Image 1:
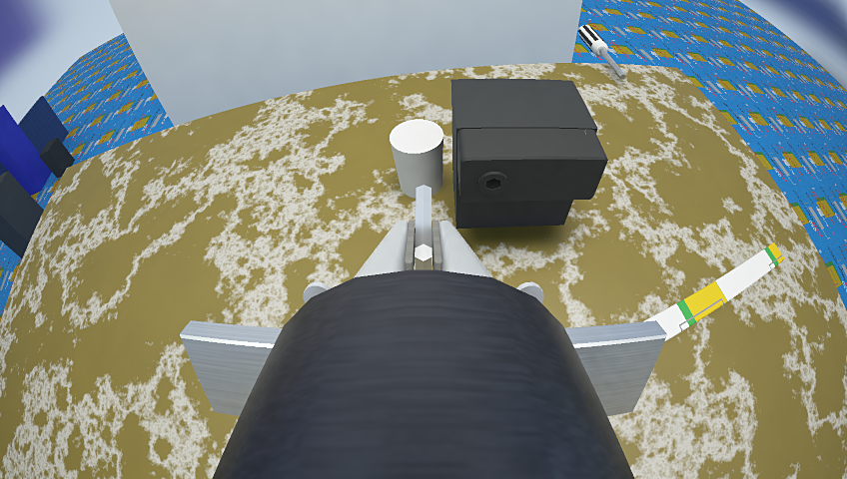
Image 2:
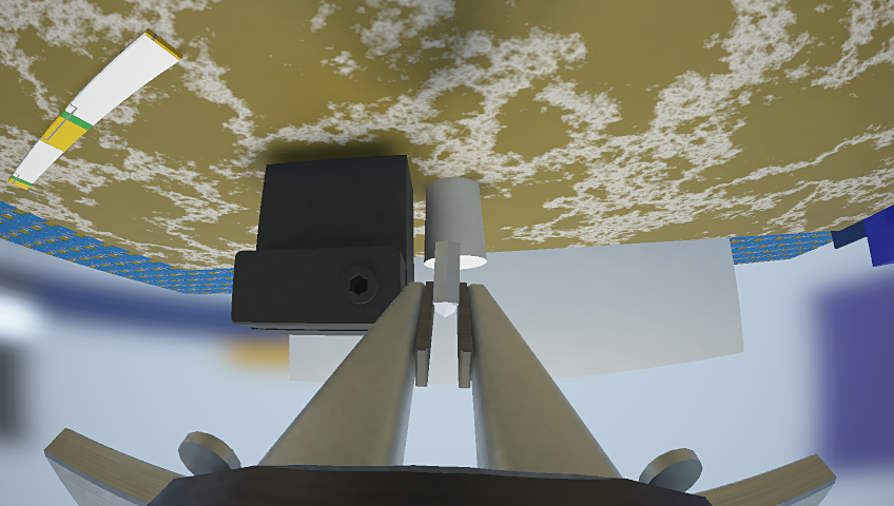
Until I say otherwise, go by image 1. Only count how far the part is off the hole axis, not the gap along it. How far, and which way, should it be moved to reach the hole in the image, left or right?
30.5 mm right
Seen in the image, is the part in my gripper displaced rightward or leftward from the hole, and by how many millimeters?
Leftward, 30.5 mm
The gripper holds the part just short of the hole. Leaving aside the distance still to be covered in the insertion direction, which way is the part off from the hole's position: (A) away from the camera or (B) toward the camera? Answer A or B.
B
